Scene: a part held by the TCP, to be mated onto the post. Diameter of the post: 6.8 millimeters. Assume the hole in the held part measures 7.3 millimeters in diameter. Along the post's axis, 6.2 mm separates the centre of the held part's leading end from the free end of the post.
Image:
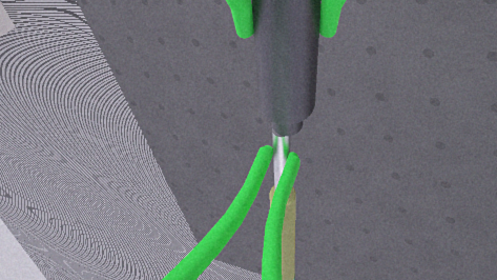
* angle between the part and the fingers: 23°
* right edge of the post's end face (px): [290, 129]
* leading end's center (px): [287, 123]
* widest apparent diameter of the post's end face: 18 px
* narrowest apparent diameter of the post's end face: 15 px
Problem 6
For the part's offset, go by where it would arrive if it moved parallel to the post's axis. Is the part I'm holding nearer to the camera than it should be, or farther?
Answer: It's nearer than it should be.
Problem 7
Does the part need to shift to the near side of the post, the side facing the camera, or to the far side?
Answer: far
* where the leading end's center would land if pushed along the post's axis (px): [287, 133]
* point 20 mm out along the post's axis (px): [280, 93]
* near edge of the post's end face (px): [281, 137]
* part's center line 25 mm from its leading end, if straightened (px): [287, 74]
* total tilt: 1°
